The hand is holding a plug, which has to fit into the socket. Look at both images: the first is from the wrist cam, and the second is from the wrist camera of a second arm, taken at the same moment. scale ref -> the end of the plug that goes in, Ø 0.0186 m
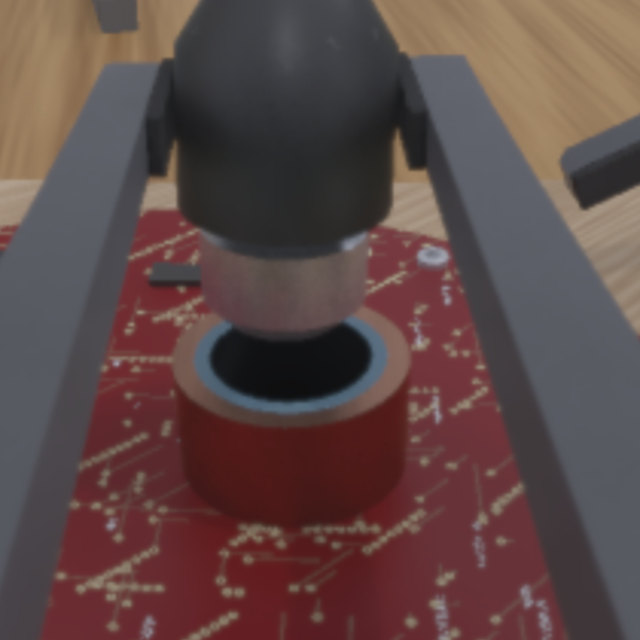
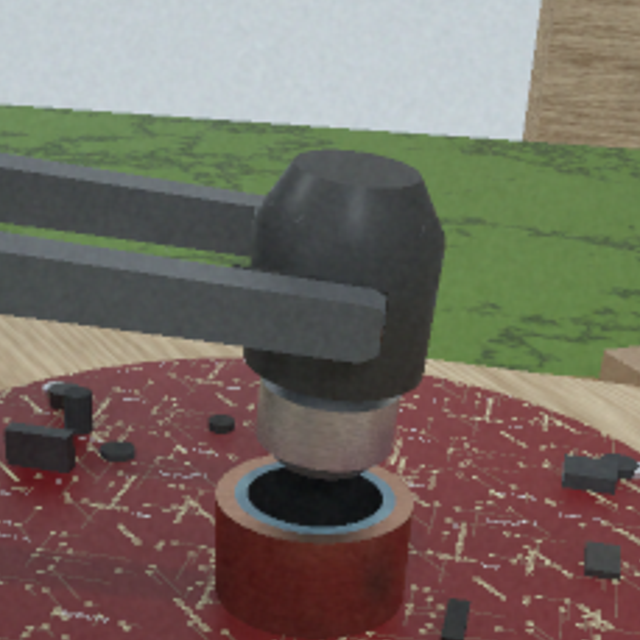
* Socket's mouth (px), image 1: [290, 355]
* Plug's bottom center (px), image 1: [283, 312]
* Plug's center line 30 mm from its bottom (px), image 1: [286, 60]
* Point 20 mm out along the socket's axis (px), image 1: [286, 203]
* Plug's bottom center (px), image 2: [322, 455]
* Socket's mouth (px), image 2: [315, 494]
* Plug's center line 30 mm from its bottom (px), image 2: [349, 240]
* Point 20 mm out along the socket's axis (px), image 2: [323, 358]
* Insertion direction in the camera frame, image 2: [-0.08, 0.85, 0.52]
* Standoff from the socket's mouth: 5.7 mm
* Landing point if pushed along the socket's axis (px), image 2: [319, 493]
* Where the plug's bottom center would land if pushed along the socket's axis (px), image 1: [284, 352]

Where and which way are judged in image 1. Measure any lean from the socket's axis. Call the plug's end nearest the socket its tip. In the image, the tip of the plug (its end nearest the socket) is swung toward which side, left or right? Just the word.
left

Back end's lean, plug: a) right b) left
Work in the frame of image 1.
a

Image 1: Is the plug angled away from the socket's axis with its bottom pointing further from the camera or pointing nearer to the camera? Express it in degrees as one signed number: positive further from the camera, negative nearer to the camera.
-4

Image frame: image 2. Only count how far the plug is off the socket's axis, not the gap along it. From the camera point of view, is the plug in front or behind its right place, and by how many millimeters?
Behind, 0.6 mm

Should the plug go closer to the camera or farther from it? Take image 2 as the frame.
Closer
